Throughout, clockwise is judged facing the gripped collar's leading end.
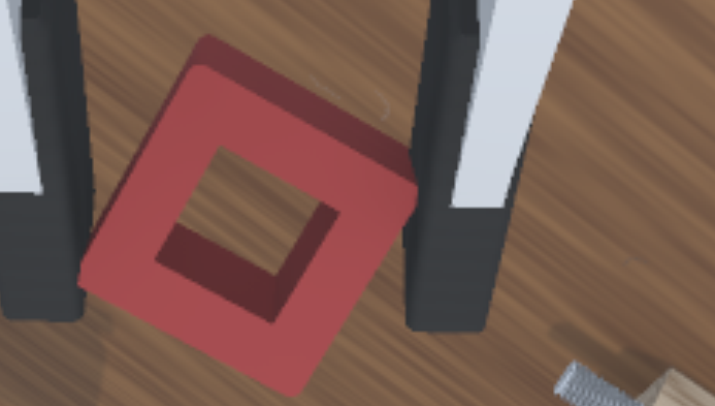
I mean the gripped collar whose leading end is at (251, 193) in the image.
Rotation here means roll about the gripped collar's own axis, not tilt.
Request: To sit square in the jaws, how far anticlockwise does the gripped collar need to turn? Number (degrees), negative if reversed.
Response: -28
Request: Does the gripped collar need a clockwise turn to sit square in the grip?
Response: Yes
